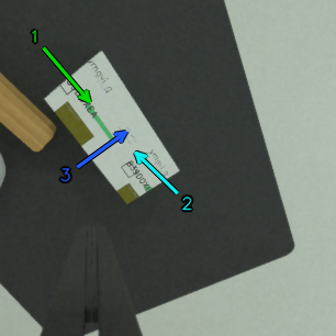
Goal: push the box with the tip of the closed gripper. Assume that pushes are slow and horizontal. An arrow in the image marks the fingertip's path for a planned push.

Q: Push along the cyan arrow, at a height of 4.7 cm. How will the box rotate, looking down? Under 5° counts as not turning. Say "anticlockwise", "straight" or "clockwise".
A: straight
